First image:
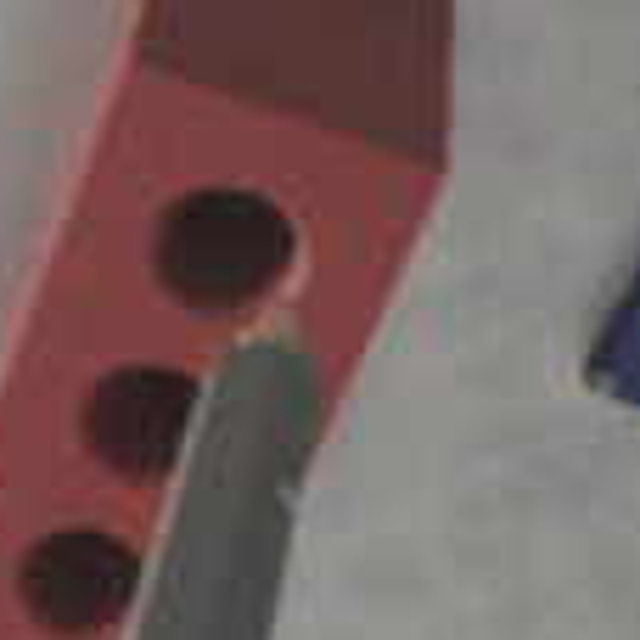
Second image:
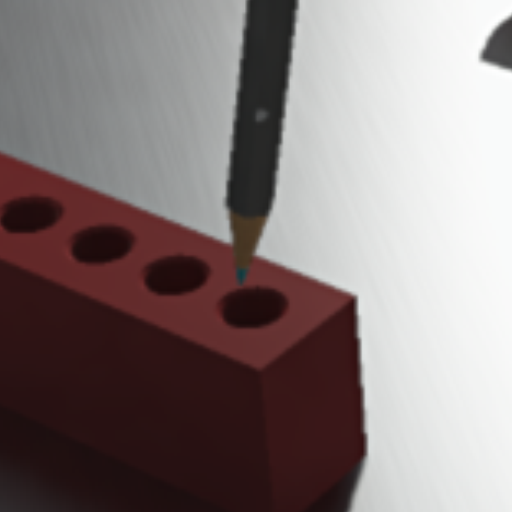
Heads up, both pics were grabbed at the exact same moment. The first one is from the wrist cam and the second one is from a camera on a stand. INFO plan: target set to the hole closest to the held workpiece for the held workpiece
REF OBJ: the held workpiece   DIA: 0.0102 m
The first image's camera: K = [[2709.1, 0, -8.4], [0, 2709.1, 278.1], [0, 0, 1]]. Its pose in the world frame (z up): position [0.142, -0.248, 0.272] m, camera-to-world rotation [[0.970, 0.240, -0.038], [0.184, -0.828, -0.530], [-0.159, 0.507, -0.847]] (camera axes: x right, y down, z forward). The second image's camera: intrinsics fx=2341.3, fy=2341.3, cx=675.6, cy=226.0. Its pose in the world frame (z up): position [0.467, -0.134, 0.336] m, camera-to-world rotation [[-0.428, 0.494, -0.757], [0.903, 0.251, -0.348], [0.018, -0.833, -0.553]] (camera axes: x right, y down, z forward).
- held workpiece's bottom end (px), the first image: (283, 305)
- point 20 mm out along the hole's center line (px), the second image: (243, 225)
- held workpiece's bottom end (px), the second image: (240, 283)
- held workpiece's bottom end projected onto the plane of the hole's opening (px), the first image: (290, 250)
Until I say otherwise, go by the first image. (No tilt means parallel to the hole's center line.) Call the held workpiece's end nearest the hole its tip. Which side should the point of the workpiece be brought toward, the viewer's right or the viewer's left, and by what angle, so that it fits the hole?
The viewer's left, 3°
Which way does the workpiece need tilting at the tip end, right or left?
Left
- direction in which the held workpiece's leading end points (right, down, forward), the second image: [-0.19, 0.81, 0.55]
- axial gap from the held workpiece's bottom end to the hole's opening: 9.7 mm
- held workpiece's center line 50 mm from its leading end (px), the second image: (264, 70)
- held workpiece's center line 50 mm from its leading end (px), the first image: (219, 556)
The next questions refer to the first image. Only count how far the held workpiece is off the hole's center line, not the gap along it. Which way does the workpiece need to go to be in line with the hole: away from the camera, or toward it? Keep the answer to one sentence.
It needs to go away from the camera.
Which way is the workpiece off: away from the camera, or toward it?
toward
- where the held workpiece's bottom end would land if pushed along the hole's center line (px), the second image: (244, 323)
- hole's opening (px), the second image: (252, 307)
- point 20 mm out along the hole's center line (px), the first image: (208, 370)
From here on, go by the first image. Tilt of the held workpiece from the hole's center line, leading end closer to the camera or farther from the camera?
farther
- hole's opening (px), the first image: (228, 253)
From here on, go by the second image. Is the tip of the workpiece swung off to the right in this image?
No.
